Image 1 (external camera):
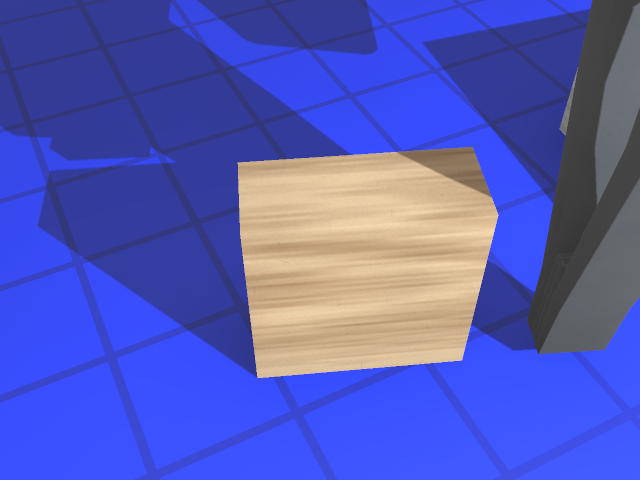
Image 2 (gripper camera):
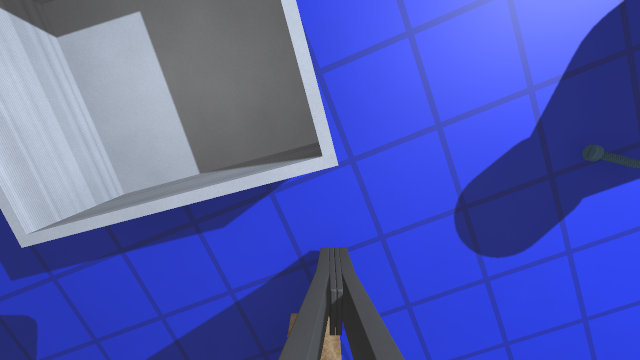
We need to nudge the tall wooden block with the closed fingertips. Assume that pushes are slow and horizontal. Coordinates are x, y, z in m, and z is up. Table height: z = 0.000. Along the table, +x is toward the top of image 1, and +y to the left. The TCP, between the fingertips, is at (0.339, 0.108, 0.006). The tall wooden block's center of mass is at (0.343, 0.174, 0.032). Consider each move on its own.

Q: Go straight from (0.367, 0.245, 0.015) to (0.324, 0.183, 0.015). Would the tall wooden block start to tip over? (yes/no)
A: no

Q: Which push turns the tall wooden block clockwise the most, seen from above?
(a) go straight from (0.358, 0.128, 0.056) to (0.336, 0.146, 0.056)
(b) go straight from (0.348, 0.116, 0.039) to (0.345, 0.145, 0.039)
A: (a)

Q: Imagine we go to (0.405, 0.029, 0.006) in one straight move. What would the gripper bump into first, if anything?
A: The tray

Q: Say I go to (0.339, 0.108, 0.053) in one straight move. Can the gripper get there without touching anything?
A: Yes.
